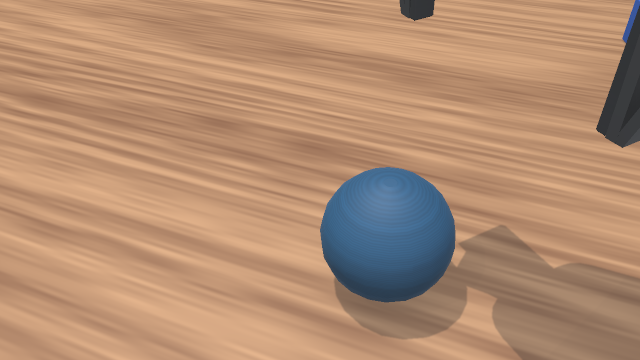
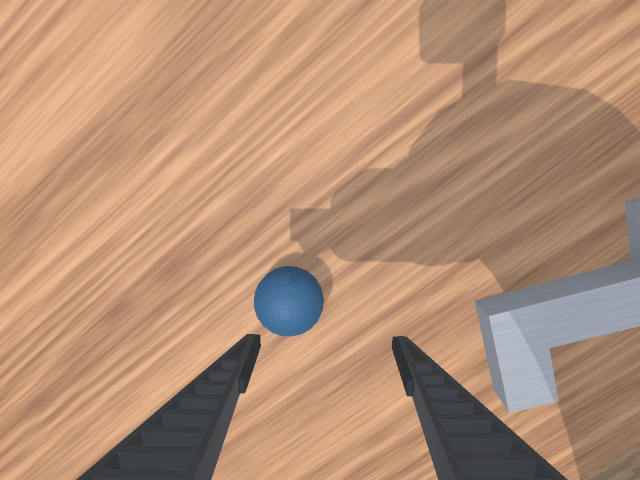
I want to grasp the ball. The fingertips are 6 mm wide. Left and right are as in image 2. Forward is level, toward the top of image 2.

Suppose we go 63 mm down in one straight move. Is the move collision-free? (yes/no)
no
